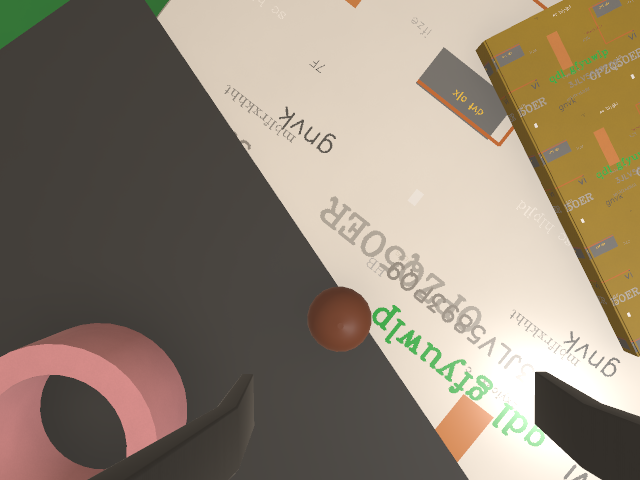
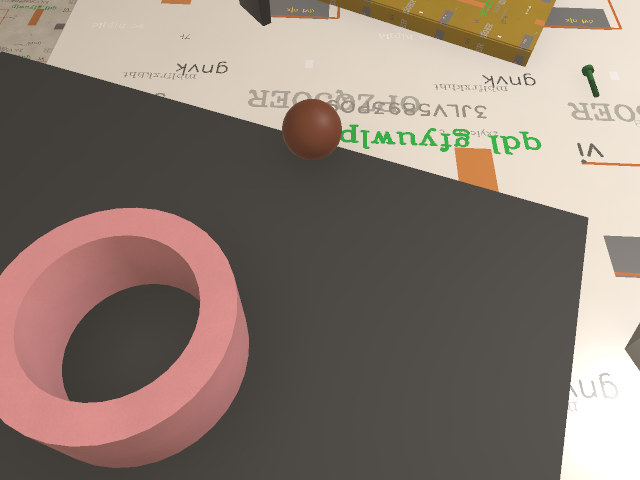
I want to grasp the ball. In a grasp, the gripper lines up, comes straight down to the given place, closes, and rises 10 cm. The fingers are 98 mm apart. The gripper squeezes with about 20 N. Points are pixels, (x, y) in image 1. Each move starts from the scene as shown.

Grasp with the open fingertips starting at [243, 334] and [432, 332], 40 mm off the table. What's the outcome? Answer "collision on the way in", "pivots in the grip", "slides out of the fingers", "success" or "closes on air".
closes on air

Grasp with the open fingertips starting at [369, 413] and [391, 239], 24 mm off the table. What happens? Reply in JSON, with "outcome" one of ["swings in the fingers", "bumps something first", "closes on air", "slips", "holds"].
{"outcome": "slips"}

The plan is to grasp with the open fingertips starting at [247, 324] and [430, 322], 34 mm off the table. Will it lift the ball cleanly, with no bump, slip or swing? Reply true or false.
false
